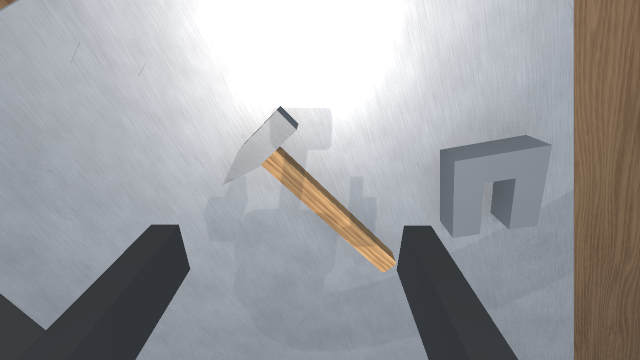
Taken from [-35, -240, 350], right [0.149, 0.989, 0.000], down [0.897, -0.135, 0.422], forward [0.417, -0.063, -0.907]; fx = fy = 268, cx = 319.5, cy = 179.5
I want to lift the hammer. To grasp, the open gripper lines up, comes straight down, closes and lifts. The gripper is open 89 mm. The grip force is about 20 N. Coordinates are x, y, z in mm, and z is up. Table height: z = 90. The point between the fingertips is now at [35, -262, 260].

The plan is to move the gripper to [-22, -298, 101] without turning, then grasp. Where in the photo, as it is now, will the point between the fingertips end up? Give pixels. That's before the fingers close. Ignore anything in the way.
[256, 82]

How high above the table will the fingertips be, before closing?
11 mm

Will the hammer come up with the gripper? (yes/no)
no
